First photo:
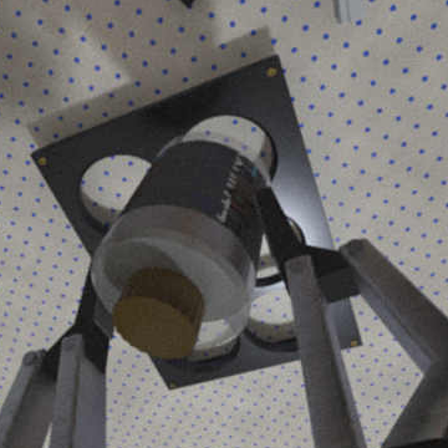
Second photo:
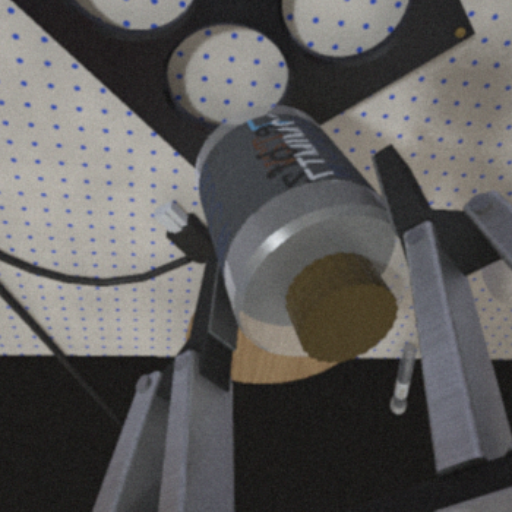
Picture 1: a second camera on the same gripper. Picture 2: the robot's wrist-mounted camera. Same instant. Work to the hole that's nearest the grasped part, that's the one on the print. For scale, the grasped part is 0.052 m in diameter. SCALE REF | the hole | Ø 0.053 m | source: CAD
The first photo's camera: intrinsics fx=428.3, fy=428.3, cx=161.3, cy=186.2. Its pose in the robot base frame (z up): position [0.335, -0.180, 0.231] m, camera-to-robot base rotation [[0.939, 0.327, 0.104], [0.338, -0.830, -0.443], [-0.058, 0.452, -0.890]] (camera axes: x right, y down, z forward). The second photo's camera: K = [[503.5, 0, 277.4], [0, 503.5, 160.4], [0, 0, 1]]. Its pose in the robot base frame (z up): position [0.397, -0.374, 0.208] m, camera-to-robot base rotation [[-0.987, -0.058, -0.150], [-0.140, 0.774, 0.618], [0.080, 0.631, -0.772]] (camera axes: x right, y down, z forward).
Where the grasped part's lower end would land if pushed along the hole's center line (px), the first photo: (206, 144)
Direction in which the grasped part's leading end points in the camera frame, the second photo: [-0.29, -0.47, 0.83]
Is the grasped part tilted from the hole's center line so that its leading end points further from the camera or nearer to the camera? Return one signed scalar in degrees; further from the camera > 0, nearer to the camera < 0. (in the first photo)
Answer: -4
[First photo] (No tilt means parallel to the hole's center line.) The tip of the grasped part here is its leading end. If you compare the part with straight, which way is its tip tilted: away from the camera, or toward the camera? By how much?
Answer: Toward the camera, 4 degrees
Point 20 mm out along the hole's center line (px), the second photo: (228, 110)
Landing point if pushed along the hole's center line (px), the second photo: (257, 100)
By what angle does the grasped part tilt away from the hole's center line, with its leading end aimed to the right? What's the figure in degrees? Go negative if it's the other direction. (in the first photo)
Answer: +15
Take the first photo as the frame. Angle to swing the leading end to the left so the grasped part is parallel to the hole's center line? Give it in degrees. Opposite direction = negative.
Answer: +15
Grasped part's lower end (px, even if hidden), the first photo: (210, 183)
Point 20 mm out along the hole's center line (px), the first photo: (227, 180)
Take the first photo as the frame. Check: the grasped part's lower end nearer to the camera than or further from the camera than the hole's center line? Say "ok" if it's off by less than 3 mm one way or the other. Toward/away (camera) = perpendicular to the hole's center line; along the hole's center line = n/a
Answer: Nearer
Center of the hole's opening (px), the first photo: (224, 164)
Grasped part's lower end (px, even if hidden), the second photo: (263, 167)
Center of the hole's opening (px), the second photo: (228, 84)
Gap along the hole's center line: 46.6 mm
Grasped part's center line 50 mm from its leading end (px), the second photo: (308, 249)
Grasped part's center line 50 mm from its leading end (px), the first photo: (180, 259)
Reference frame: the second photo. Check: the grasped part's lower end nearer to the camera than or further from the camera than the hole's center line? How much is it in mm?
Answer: Further, 8.7 mm
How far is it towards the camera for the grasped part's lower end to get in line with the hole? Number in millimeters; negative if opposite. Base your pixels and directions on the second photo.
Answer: +8.7
